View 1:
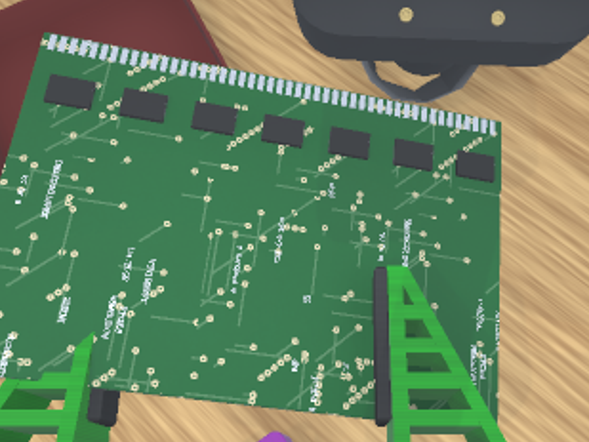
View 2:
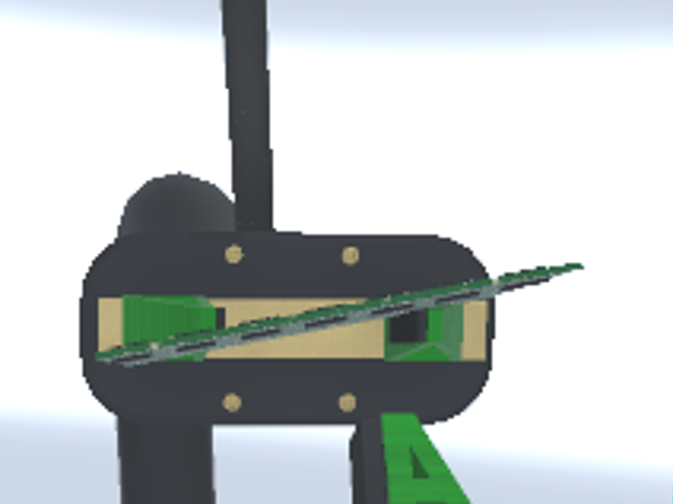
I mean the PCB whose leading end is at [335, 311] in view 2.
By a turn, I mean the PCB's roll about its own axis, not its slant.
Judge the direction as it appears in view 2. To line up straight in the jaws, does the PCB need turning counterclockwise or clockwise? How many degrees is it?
Clockwise, 11°

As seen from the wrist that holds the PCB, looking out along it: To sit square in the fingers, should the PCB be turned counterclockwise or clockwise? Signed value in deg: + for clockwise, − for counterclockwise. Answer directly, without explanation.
-11

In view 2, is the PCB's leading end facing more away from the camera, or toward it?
Toward

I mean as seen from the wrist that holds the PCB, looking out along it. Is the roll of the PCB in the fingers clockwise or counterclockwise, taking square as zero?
Clockwise

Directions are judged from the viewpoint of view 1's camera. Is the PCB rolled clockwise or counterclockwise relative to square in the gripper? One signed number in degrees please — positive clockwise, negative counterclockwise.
11
